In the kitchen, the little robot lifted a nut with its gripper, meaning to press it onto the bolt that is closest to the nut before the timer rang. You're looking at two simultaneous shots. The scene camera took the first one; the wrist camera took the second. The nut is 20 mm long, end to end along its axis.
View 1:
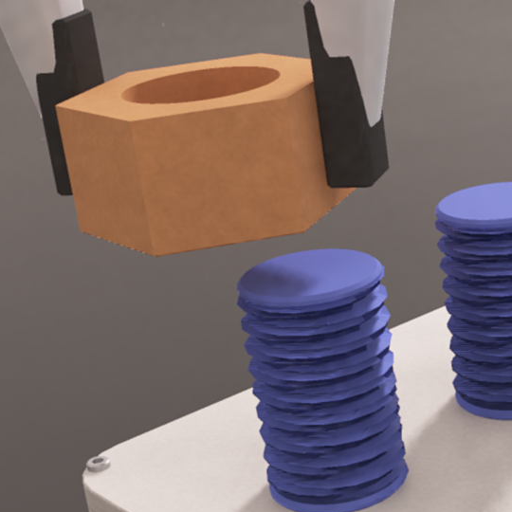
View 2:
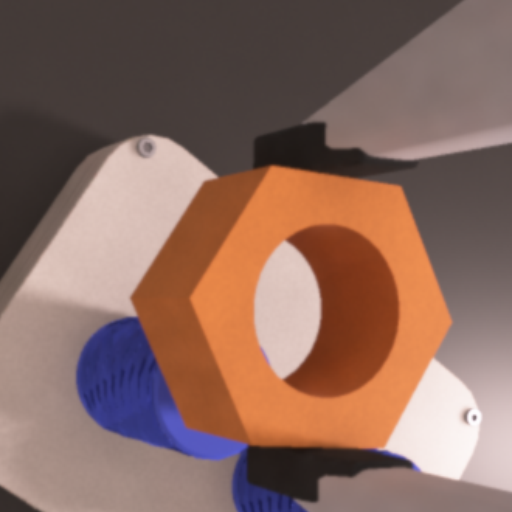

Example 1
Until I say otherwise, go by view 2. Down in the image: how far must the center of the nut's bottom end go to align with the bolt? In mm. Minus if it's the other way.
13.9
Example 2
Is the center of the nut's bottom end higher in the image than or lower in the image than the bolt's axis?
Higher
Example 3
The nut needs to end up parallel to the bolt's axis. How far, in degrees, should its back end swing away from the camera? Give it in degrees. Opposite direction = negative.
0
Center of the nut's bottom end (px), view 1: (221, 210)
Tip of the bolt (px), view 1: (308, 272)
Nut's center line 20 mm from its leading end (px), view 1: (201, 86)
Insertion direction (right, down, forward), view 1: [0.11, 0.93, 0.34]
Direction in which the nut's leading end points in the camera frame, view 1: [0.11, 0.93, 0.34]
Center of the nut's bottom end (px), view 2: (256, 309)
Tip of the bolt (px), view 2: (217, 390)
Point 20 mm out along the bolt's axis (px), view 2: (280, 402)
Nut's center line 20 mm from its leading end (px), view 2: (327, 310)
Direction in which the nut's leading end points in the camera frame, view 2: [-0.42, 0.01, 0.91]
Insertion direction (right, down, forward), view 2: [-0.42, 0.01, 0.91]
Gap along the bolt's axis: 10.1 mm
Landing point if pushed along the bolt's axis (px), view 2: (225, 308)
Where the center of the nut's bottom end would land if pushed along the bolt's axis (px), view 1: (231, 270)
